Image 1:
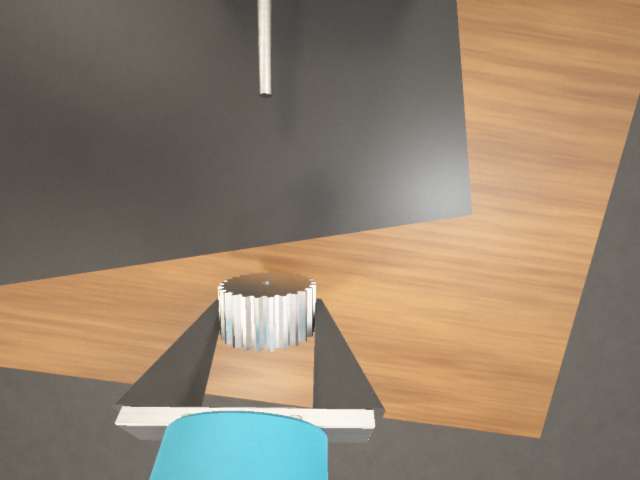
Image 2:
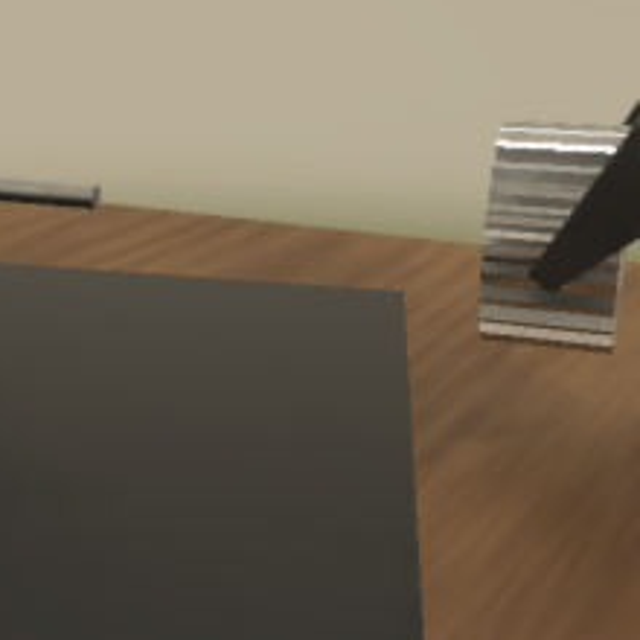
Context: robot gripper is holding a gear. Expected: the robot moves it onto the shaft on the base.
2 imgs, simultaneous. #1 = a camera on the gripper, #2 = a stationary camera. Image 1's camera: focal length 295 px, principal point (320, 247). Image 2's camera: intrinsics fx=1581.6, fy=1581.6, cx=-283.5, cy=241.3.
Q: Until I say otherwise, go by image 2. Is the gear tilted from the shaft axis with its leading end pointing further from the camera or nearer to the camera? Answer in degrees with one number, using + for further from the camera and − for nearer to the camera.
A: 0
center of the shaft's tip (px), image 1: (265, 95)
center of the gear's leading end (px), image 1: (268, 282)
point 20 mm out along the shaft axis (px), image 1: (266, 143)
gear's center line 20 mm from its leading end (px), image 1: (269, 323)
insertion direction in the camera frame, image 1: [0.01, -0.99, -0.15]
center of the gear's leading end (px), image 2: (494, 230)
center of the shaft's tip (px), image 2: (96, 197)
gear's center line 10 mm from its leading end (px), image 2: (550, 234)
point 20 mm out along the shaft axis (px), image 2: (183, 204)
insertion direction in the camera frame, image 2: [-0.85, -0.10, 0.52]
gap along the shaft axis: 83.2 mm
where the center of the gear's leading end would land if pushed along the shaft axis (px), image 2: (96, 197)
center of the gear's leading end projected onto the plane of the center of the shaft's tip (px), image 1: (265, 95)
